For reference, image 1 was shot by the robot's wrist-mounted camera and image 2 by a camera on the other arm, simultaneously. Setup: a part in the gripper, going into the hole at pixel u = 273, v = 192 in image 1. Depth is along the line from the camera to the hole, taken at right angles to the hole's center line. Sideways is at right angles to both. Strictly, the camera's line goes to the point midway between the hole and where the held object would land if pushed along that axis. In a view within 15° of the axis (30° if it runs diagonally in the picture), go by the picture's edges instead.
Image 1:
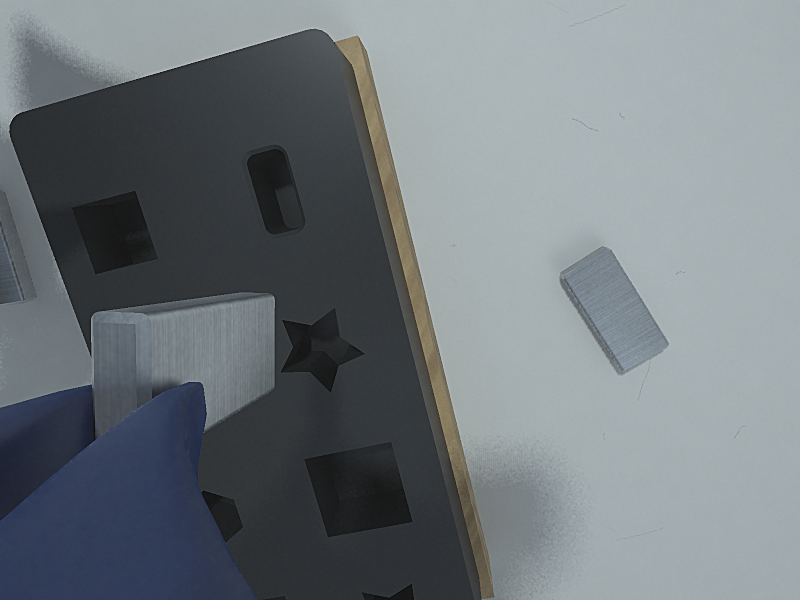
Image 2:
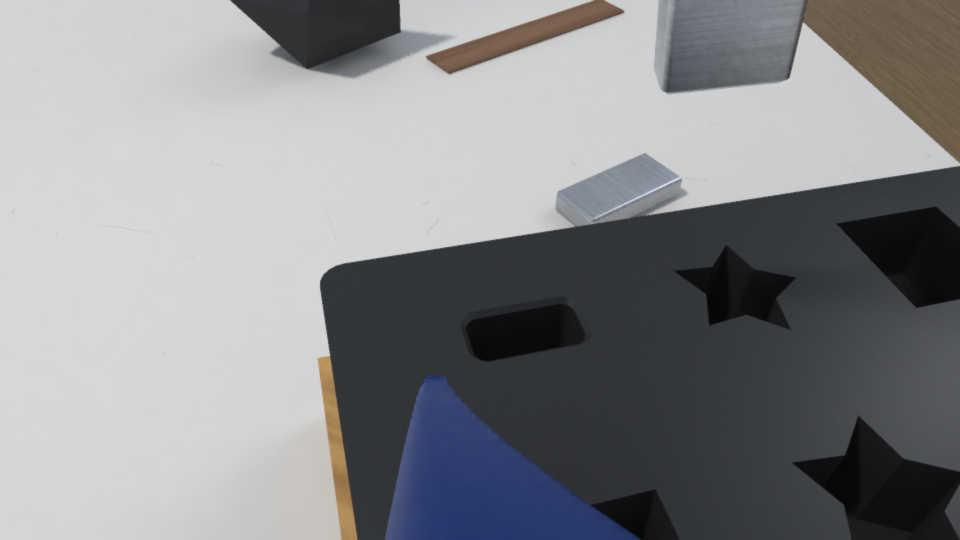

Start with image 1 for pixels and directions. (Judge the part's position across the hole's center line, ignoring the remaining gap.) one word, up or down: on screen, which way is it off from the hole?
down

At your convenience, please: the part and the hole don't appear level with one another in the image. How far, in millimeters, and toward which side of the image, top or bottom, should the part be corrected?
Toward the top, 27.0 mm

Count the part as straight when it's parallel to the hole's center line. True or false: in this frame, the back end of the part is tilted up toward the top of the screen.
True

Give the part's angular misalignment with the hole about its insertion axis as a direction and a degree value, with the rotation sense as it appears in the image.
clockwise 14 deg
